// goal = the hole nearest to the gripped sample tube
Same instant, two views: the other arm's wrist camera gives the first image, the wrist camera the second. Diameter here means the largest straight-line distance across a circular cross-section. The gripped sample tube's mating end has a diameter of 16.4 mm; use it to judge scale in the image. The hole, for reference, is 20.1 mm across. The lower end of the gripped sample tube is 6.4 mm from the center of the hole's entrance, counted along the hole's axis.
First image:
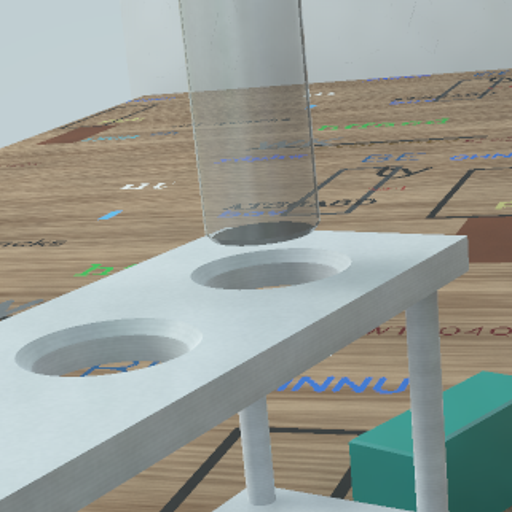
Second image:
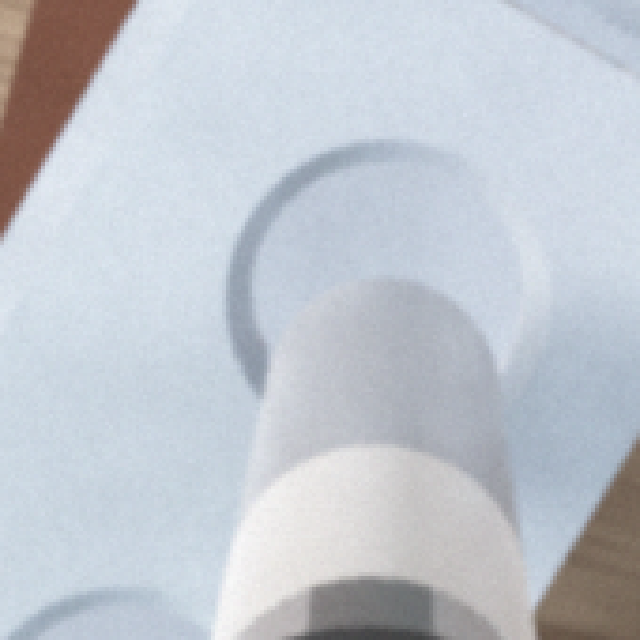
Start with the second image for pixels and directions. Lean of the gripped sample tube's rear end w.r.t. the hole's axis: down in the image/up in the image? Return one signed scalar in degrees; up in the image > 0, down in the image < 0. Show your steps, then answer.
Leading end at (383, 388)
50 mm back along its center line: (377, 577)
If it were straight, that would be at (384, 577)
The difference has a component of 0.2 px up in the image
At about 17.54 px/mm, that's 0.2 / 17.54 = 0.0 mm
Its rear end leans asin(0.0 / 50) = 0° that way
Answer: 0
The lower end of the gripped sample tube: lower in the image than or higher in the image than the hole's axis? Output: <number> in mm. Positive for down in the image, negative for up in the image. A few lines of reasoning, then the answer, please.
Leading end at (383, 388), hole at (387, 300)
Gap along the axis ≈ 6.4 mm
Pushed straight in, it lands at (383, 370)
Its miss has a component of 69.1 px down in the image
Scale that way ≈ 13.53 px/mm
Offset = 69.1 / 13.53 = 5.1 mm
Answer: 5.1
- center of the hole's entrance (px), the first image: (270, 267)
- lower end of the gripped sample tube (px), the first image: (263, 233)
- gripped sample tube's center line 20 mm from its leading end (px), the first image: (248, 91)
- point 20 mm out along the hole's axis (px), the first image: (257, 132)
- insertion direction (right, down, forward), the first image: [0.11, 0.94, 0.31]
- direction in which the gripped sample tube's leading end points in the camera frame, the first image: [0.12, 0.94, 0.31]
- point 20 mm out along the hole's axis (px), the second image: (388, 356)
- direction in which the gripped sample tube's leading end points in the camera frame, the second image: [0.05, -0.10, 0.99]
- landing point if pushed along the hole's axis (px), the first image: (267, 276)
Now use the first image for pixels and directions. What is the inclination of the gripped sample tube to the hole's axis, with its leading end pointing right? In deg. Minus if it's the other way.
0
